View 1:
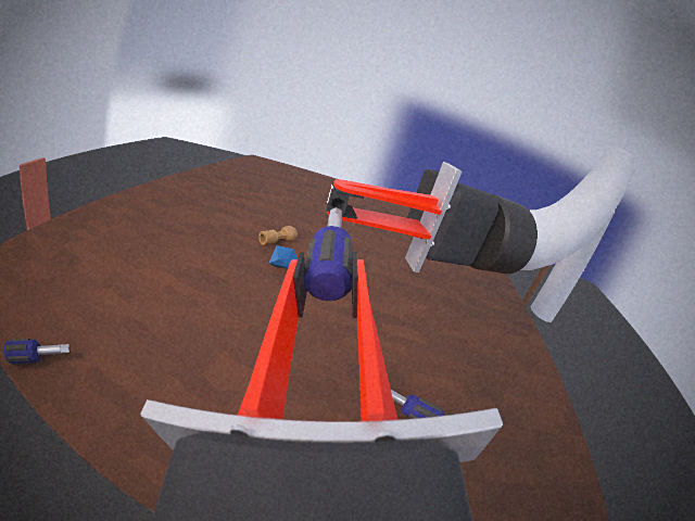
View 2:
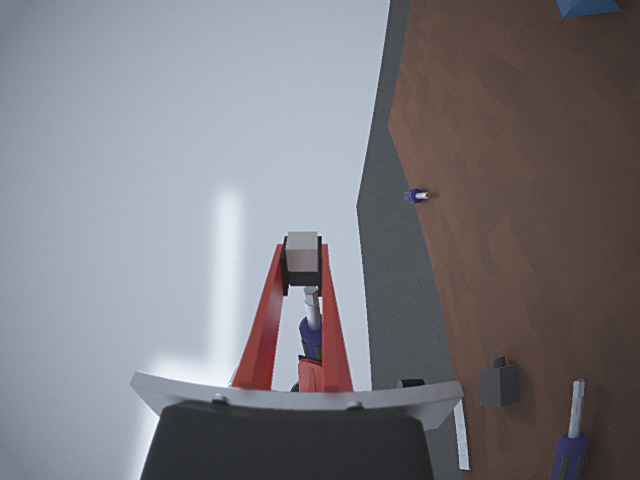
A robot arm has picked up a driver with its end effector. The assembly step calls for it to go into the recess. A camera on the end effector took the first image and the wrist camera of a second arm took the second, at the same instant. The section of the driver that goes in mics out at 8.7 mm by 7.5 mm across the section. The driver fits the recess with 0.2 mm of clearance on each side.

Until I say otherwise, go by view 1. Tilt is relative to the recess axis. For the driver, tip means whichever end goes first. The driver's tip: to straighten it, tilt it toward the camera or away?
Away, by 3°.
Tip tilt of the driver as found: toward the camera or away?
As found, the tip is tilted 3° toward the camera.
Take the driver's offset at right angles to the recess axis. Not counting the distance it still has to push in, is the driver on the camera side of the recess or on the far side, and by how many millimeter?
On the far side, 3 mm.
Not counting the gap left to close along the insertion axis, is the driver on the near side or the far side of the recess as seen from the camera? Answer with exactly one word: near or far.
far
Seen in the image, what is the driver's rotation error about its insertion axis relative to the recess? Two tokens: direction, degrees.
anticlockwise 11
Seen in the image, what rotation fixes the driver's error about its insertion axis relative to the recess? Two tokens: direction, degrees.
clockwise 11
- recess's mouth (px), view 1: [337, 204]
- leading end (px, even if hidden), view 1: [336, 213]
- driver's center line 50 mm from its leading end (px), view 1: [331, 252]
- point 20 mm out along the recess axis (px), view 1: [336, 214]
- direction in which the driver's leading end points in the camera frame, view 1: [0.02, -0.56, 0.83]
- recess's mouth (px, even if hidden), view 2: [304, 277]
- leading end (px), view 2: [310, 289]
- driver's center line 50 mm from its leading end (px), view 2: [316, 333]
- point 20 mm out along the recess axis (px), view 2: [305, 300]
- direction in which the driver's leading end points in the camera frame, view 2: [-0.06, -0.76, -0.65]
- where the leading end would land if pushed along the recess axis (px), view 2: [309, 277]
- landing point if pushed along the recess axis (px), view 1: [336, 207]
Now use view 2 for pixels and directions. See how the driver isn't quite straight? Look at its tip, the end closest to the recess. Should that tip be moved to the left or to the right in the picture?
Right
